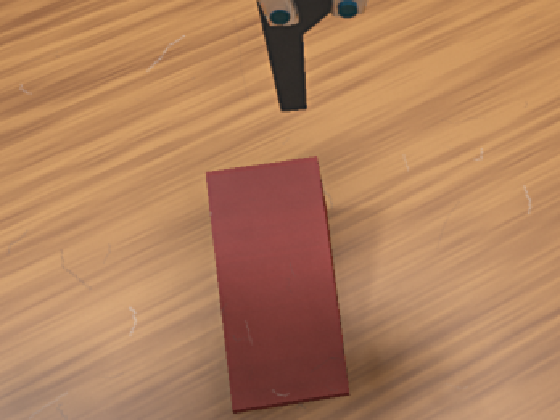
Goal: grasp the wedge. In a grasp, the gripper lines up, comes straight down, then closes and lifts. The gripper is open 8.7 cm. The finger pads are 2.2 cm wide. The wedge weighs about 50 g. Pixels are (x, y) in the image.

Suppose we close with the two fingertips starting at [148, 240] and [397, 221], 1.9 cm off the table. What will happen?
It's held firmly, and lifts cleanly.
